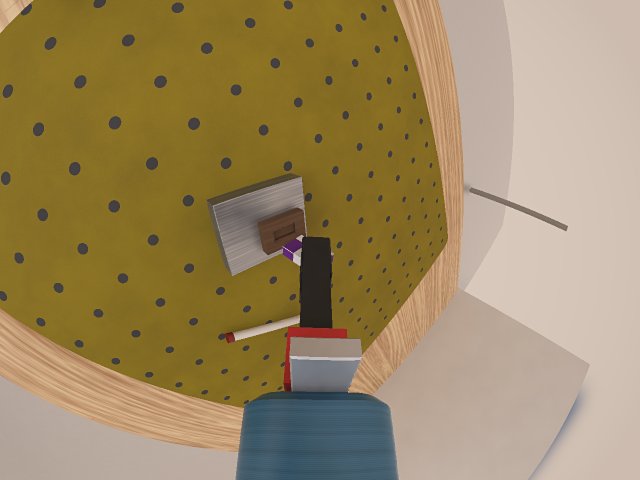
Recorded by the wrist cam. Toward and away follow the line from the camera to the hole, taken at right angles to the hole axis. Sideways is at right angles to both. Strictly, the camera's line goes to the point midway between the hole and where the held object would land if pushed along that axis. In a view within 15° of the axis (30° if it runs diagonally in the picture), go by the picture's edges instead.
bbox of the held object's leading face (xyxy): [282, 234, 301, 254]
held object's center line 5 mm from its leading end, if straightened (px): [296, 247]
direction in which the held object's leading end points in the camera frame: [-0.75, -0.44, 0.49]
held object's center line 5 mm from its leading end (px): [297, 247]
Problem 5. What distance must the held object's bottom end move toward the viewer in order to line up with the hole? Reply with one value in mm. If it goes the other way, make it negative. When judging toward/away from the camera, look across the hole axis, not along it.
-3.9
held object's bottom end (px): [292, 244]
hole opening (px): [285, 232]
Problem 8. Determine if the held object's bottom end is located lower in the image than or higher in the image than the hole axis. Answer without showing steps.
lower
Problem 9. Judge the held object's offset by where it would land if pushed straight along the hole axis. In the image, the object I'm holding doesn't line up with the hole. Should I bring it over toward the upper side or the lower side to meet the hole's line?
upper
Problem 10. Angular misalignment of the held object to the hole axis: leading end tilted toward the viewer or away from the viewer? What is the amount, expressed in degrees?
toward, 14 deg
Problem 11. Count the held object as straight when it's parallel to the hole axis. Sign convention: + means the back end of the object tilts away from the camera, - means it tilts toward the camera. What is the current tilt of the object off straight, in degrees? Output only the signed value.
+14
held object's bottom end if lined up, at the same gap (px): [299, 241]
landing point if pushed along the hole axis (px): [278, 235]
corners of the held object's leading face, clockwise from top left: [282, 246], [301, 234], [301, 243], [282, 254]
